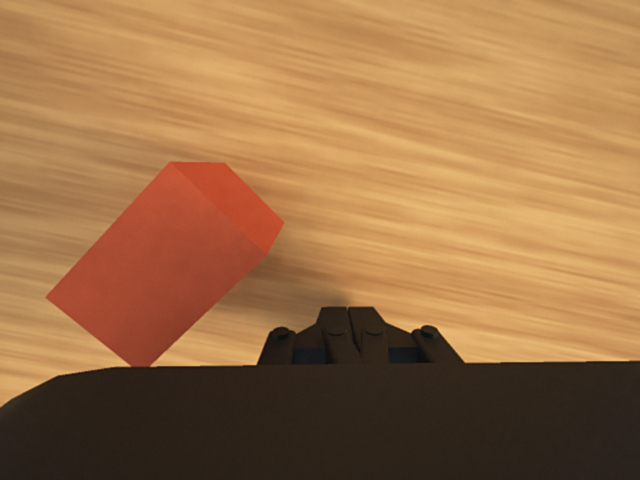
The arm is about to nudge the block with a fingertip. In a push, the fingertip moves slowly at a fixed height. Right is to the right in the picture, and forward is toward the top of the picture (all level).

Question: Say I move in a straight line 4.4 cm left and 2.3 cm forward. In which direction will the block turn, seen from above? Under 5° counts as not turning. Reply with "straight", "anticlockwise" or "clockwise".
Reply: clockwise

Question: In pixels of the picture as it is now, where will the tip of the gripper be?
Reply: (215, 267)

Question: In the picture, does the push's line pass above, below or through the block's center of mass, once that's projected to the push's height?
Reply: Below it
